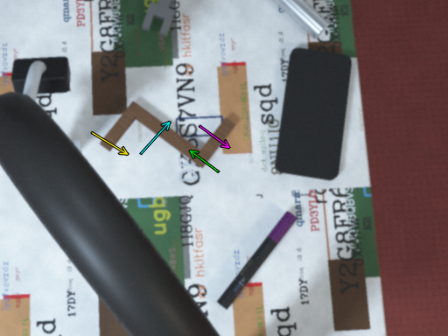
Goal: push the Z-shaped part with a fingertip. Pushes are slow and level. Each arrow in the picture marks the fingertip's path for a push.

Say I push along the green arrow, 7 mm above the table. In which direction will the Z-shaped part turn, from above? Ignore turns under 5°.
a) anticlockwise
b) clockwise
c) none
c
